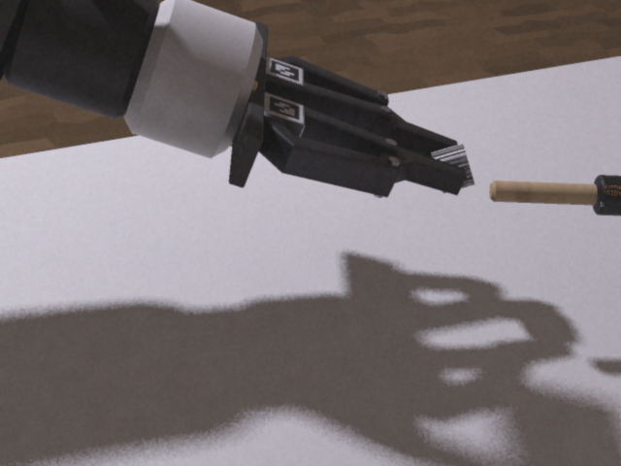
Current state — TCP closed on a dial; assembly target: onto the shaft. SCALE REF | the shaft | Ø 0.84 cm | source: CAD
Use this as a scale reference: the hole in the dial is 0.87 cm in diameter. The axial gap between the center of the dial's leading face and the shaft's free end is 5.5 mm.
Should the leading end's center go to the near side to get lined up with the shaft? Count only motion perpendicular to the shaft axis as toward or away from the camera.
Yes
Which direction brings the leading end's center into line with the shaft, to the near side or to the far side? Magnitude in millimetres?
Near side, 20 mm
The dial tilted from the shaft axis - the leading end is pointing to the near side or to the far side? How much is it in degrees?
Near side, 10 degrees
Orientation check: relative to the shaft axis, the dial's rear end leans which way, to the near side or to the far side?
Far side
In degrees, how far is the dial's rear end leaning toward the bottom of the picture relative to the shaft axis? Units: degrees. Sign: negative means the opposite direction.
+19
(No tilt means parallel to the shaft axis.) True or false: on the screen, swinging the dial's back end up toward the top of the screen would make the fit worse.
False
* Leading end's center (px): (469, 164)
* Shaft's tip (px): (490, 191)
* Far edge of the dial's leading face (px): (468, 163)
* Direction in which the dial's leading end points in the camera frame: [0.95, -0.28, -0.15]
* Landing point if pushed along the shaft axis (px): (482, 164)
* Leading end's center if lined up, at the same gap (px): (476, 190)
